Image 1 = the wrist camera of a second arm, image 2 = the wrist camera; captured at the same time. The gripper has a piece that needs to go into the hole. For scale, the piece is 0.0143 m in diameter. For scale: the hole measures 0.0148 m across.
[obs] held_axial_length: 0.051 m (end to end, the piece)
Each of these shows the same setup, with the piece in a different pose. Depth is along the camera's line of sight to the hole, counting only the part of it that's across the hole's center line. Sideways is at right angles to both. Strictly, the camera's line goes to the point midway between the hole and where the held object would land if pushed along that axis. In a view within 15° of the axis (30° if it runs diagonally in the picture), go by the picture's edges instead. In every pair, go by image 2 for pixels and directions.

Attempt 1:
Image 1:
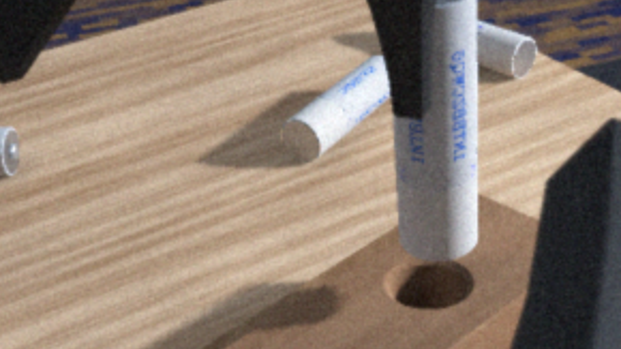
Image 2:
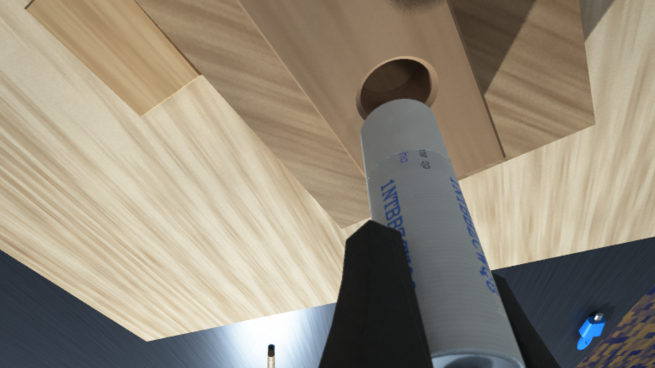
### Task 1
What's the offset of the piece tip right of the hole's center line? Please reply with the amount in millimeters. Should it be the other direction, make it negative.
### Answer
-2
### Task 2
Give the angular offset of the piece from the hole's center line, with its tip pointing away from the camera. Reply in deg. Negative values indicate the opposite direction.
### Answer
3.4

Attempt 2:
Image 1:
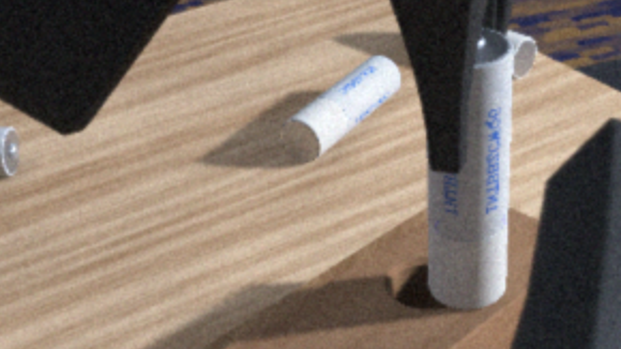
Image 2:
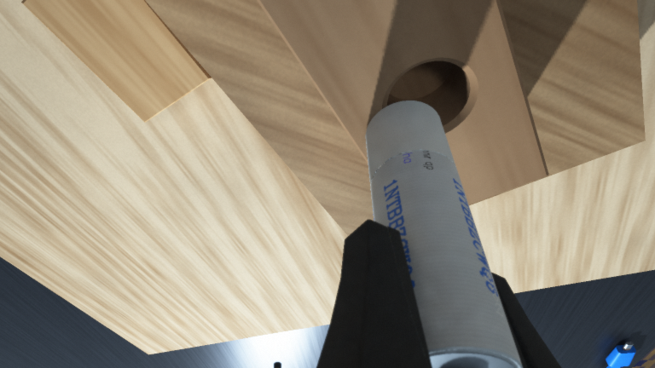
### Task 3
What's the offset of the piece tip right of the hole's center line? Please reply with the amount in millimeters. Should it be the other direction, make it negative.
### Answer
-6
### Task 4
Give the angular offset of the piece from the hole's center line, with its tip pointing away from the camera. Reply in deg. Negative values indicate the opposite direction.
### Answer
2.4

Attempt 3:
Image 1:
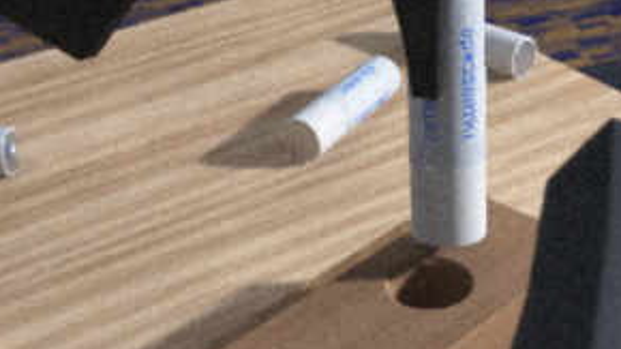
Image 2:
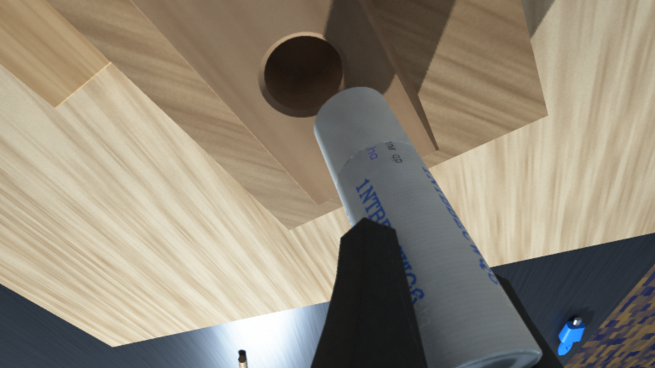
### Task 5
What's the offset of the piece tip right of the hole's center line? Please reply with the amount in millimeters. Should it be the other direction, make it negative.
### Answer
8
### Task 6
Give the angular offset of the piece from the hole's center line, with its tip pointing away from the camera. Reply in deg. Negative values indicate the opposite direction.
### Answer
-3.7

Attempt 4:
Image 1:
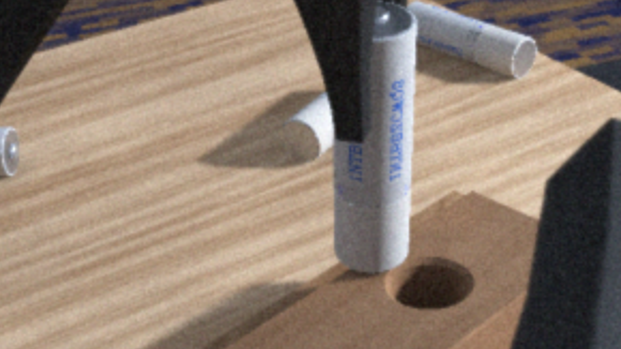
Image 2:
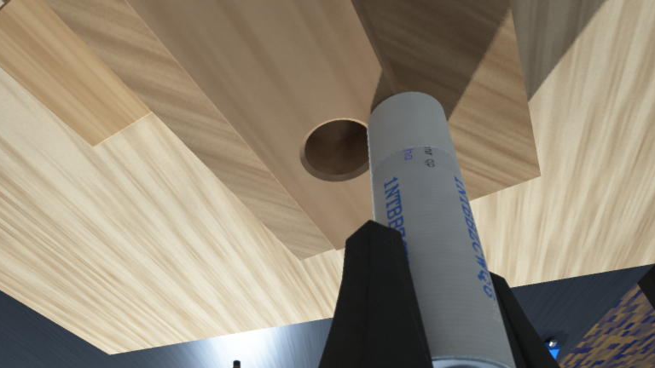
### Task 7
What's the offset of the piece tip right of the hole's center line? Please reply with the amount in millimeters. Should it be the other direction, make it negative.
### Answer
14

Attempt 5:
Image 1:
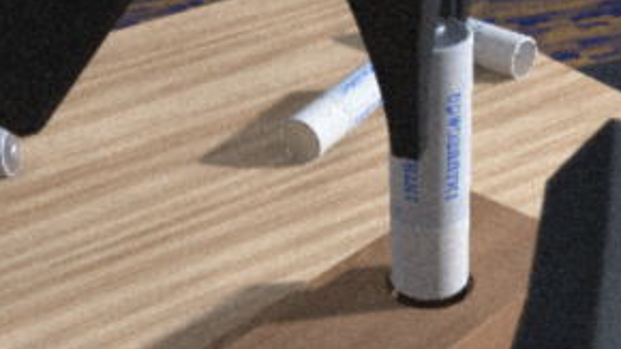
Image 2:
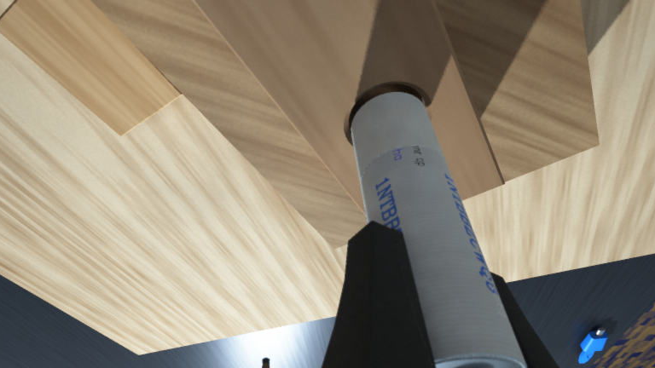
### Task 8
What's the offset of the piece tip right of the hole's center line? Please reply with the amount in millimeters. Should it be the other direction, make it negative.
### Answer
0
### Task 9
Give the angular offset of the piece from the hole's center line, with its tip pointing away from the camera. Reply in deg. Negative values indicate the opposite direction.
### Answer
0.0
